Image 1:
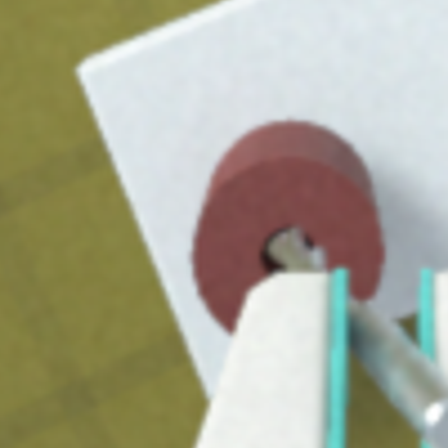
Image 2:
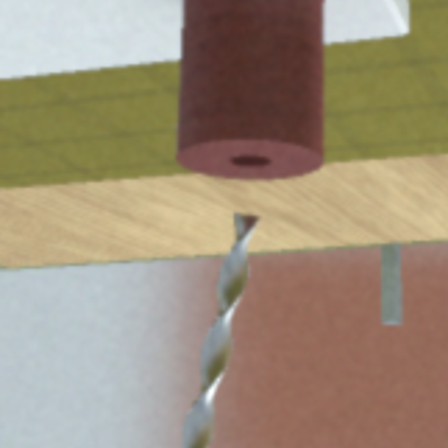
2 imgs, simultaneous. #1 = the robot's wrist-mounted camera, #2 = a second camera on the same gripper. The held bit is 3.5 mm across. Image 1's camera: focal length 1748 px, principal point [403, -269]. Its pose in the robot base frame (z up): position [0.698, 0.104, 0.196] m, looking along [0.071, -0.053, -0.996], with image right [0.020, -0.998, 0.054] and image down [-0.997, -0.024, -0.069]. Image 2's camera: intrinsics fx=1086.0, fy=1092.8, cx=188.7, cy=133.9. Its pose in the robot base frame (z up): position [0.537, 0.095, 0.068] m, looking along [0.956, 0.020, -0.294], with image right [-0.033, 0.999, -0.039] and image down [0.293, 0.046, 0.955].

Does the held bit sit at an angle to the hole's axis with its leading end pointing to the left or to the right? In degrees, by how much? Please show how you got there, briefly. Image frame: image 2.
Leading end at [247, 215]
20 mm back along its center line: [208, 383]
If it were straight, that would be at [243, 388]
The difference has a component of 34.6 px to the left
At about 8.76 px/mm, that's 34.6 / 8.76 = 3.9 mm
Its back end leans asin(3.9 / 20) = 11° that way, so its leading end points to the right
So: Right, 11°
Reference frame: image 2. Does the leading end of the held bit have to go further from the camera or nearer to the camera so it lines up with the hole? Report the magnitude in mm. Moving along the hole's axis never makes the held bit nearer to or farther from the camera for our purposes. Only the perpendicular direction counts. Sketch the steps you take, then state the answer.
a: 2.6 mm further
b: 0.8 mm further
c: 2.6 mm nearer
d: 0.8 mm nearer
Image 2: leading end at [247, 215], hole at [249, 161]
Image 1: leading end at [287, 241], hole at [288, 255]
Let g be the gap along the axis, d the offset away from image 2's camera, and s the offset to the right in image 2
s ≈ -0.2 mm
In image 2 it looks 6.5 mm out along the axis: 0.96 g + 0.27 d = 6.5
In image 1 it looks -1.2 mm out along the axis: 0.22 g - 0.97 d + 0.1 s = -1.2
Solving: g = 6.0 mm, d = 2.6 mm
So: c
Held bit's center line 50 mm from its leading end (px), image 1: [441, 414]
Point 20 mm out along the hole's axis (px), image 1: [285, 312]
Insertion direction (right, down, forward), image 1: [-0.05, 0.07, 1.00]
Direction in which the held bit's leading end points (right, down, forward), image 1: [-0.25, 0.07, 0.97]
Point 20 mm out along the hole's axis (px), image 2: [246, 332]
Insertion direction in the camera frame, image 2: [0.04, -0.96, 0.29]
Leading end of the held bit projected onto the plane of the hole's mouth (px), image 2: [248, 167]
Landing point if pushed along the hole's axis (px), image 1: [288, 226]
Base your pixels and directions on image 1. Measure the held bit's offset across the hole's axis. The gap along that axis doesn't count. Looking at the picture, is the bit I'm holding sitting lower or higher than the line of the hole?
higher
